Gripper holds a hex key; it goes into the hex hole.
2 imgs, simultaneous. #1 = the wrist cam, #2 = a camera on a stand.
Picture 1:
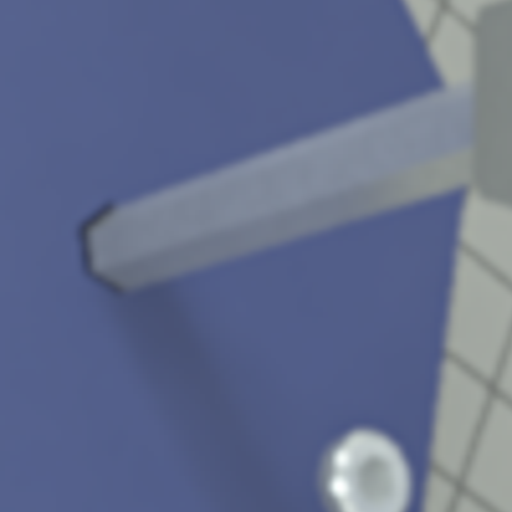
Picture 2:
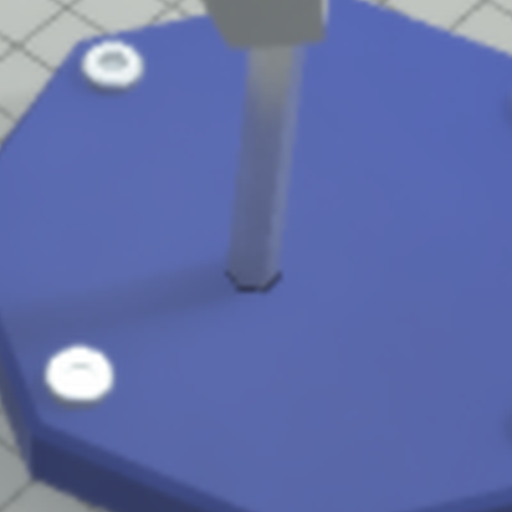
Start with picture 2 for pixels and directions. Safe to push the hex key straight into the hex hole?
Yes. It's lined up and straight, so guide it straight in.
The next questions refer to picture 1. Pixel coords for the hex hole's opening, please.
(115, 247)
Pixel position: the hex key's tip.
(118, 250)
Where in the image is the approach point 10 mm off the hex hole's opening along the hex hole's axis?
(202, 218)
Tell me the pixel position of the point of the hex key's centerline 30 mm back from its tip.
(410, 151)
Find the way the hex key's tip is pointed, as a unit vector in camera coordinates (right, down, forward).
[-0.64, 0.24, 0.73]
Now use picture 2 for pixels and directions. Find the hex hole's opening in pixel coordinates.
(253, 273)
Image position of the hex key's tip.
(251, 272)
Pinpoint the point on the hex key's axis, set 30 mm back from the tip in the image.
(273, 84)
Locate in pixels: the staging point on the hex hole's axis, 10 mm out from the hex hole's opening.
(260, 213)
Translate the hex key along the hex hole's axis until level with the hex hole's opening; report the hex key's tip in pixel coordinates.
(251, 273)
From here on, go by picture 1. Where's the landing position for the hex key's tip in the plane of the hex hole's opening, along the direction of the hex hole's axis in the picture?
(116, 251)
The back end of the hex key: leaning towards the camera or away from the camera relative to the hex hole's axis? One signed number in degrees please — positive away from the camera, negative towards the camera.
0
